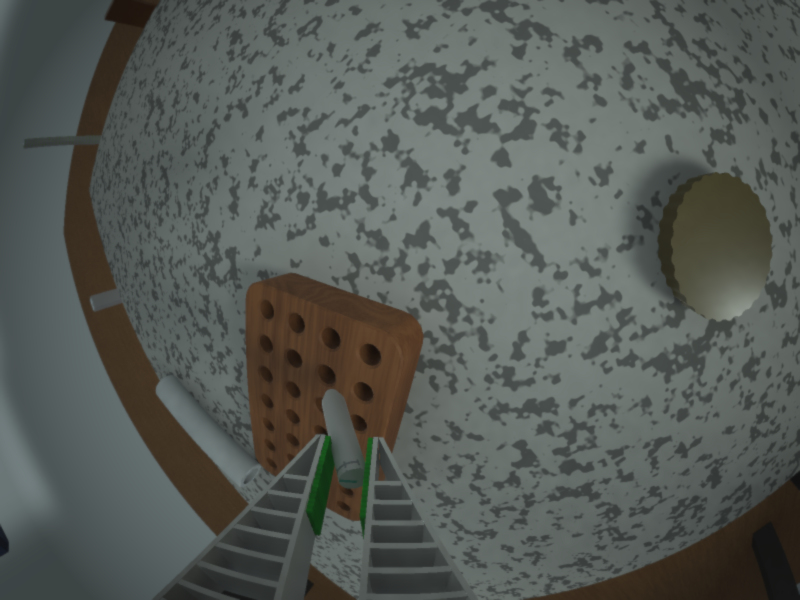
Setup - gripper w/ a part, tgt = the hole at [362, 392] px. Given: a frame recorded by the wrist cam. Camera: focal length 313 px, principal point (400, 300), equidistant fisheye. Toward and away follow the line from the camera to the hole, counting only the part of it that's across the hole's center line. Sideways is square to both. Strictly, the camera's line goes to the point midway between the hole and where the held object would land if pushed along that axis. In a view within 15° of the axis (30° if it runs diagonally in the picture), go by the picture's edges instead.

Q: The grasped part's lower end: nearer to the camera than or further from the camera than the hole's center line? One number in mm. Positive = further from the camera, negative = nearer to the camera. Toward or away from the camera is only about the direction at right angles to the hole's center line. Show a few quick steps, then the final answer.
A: Tip at (331, 394), hole at (362, 392)
Gap along the axis ≈ 11.1 mm
Pushed straight in, it lands at (344, 382)
Its miss has a component of 5.3 px further from the camera
Scale that way ≈ 1.6 px/mm
Offset = 5.3 / 1.6 = 3.3 mm
=> 3.3
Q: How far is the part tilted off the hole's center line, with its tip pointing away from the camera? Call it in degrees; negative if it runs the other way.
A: 27
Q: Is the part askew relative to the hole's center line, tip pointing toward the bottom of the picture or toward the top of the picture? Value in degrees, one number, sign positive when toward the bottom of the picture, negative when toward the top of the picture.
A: -31
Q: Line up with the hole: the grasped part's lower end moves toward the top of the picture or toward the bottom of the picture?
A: down
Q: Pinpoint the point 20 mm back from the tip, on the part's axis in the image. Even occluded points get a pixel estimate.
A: (338, 423)
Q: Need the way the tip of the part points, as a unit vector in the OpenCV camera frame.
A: [-0.32, -0.30, 0.90]
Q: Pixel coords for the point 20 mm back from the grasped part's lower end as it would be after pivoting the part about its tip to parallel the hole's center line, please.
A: (303, 418)
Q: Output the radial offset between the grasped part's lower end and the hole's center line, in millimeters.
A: 9.2
